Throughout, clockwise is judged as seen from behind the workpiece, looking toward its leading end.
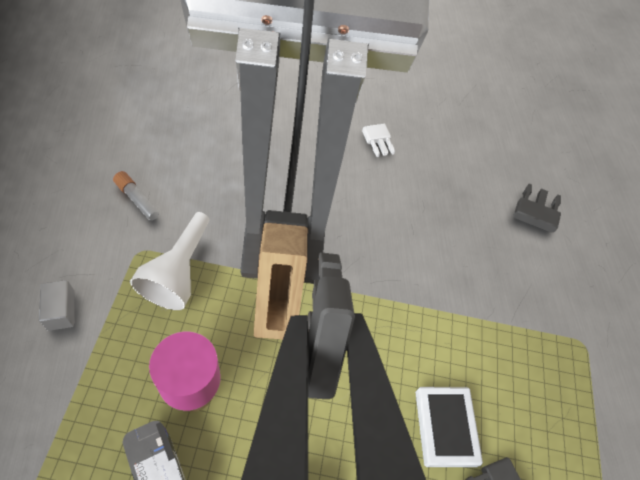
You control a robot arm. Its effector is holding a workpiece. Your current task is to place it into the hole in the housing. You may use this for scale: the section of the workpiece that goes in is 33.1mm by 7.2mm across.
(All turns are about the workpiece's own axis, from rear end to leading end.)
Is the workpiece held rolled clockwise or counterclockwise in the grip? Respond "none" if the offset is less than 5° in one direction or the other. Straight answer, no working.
Clockwise

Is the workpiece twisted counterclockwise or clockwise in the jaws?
Clockwise
